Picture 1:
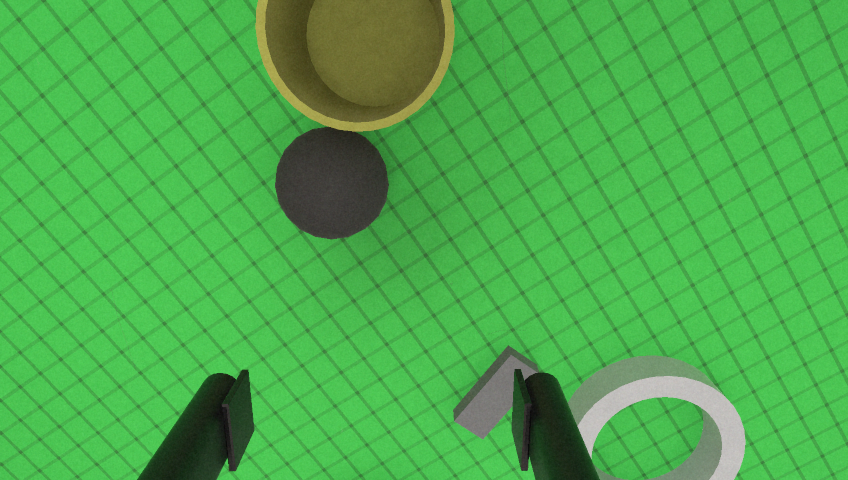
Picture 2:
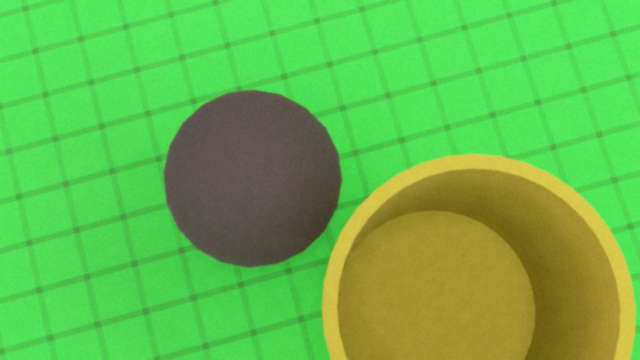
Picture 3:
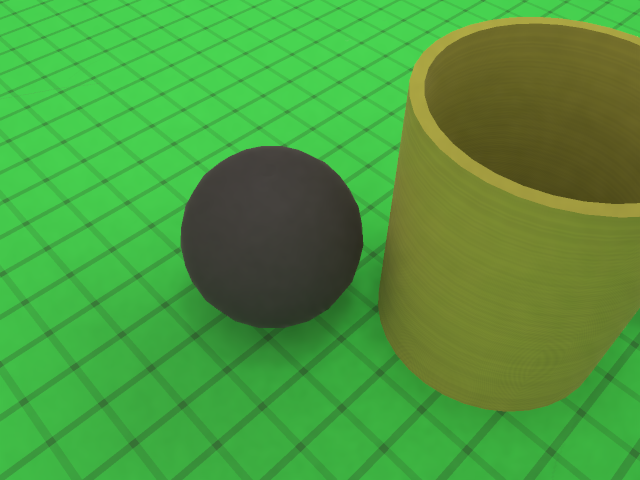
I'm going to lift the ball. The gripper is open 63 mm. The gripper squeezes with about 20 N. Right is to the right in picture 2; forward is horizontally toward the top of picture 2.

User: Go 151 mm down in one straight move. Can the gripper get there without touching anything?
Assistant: No.
